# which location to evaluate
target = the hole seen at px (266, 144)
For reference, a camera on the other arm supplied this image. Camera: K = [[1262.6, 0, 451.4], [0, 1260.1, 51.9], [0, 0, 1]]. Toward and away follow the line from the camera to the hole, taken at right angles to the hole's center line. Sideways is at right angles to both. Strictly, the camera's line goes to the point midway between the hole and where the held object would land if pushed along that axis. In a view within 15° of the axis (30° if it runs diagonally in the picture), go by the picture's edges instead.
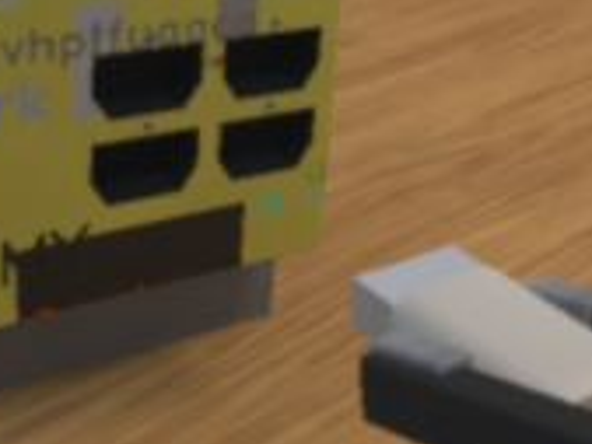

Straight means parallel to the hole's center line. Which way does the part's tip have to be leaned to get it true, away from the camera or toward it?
Away
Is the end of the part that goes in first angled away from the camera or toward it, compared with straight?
toward
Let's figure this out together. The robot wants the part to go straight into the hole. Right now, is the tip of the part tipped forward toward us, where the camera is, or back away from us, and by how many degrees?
Forward toward us, 4.2 degrees.
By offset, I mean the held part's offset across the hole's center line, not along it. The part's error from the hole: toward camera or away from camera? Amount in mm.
Toward camera, 12.6 mm.
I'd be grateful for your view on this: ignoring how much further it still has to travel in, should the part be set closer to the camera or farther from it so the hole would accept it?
farther
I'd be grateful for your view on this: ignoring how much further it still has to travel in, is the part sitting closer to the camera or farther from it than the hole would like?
closer
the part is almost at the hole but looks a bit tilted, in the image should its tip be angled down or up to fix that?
its tip should be angled up.
